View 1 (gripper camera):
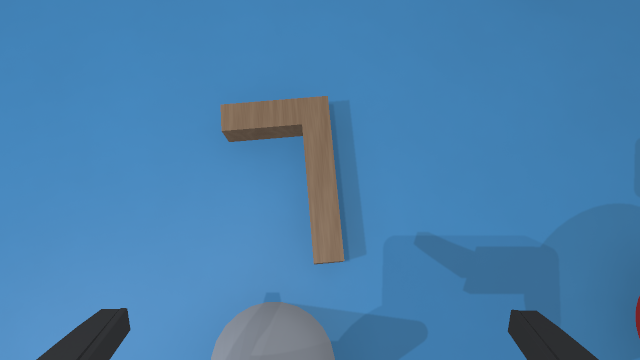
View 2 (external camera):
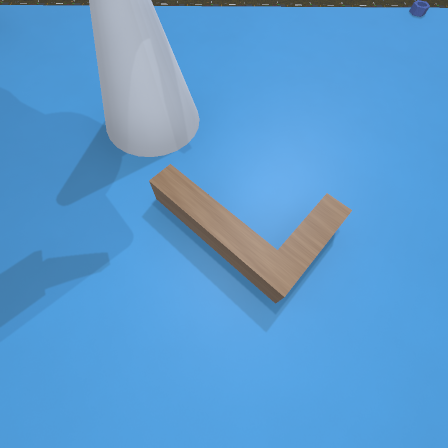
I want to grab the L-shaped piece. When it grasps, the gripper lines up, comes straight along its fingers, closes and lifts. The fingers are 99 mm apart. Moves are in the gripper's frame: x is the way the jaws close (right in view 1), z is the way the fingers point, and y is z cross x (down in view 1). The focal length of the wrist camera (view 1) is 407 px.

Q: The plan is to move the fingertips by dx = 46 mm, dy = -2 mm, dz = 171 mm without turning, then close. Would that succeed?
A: No.

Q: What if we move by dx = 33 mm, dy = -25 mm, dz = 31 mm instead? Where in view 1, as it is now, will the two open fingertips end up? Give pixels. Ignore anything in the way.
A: [268, 189] and [579, 191]

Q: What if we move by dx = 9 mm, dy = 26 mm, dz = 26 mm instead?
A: [201, 335] and [491, 336]
